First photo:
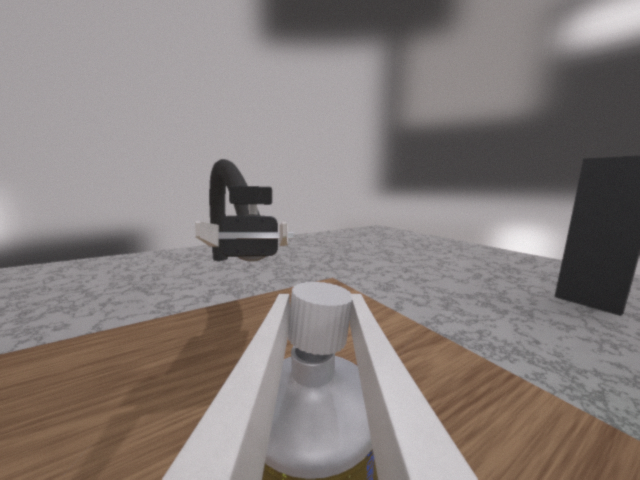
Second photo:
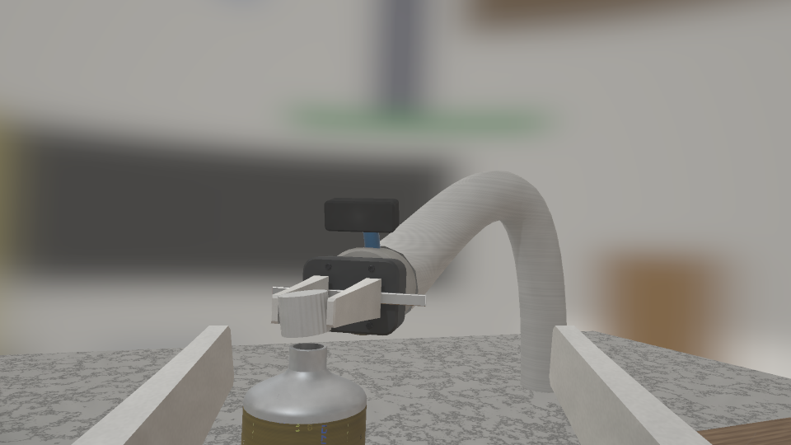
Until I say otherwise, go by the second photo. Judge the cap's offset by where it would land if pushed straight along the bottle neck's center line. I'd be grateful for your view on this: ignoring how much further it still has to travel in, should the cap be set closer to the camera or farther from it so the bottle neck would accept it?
closer
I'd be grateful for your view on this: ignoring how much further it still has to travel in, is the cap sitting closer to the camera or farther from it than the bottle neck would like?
farther
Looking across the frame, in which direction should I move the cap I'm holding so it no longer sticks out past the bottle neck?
To the right.
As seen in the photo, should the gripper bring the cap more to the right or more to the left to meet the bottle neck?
It should bring it more to the right.
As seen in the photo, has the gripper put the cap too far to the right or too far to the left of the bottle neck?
It has put it too far to the left.
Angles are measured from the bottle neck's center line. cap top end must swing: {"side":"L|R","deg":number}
{"side":"R","deg":8}
